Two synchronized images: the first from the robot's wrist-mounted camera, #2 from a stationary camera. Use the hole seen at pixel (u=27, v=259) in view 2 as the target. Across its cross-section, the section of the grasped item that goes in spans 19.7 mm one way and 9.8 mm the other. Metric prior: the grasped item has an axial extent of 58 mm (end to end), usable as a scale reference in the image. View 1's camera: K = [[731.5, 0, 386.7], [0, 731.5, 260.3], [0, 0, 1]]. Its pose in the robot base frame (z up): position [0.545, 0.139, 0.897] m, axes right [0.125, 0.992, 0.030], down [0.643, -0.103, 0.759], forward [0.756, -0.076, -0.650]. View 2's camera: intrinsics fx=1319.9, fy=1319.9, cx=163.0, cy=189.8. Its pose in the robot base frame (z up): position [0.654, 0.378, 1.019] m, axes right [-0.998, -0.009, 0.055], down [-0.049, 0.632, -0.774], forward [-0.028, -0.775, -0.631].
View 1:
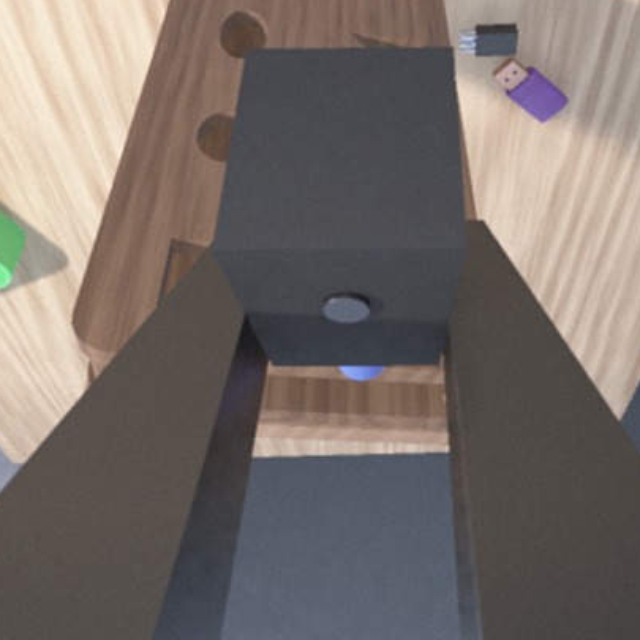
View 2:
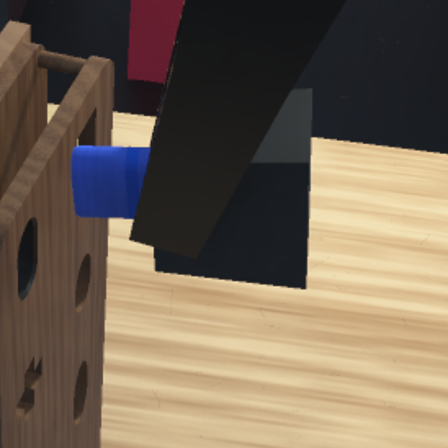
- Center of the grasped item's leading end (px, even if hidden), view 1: x=363, y=337
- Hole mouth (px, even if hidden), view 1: x=403, y=292
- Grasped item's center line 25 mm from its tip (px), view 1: x=357, y=269
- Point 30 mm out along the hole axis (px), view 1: x=427, y=200
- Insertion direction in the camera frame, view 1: [-0.15, 0.65, 0.75]
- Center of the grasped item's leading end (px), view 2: x=76, y=181
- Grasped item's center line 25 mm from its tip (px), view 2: x=175, y=184
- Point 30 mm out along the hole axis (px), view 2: x=140, y=286
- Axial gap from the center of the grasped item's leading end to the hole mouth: 9.0 mm
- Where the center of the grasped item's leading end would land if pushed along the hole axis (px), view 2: x=42, y=173
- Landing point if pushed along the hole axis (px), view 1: x=358, y=361

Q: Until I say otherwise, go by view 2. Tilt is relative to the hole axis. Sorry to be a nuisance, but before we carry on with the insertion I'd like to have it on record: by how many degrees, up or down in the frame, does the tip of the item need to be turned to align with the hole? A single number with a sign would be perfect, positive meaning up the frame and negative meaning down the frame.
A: +11°

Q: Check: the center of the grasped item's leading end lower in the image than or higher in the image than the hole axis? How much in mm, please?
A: 21.7 mm higher

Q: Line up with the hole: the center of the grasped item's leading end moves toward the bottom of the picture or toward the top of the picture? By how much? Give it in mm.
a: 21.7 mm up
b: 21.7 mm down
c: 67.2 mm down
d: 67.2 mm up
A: b

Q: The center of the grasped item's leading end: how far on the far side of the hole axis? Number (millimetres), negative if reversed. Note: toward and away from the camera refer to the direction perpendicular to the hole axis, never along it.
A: -5.5

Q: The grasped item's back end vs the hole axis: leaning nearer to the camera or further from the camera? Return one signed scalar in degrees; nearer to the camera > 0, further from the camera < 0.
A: -3

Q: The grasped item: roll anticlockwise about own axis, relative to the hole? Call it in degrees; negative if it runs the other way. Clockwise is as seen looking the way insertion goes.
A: -2

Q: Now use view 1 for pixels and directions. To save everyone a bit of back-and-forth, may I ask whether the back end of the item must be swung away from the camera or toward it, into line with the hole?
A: Away

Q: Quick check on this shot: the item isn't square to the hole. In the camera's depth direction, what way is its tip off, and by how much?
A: Away from the camera, 8°

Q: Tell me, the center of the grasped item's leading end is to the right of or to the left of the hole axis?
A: Left

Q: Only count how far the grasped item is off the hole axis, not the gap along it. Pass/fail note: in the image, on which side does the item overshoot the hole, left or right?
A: Left
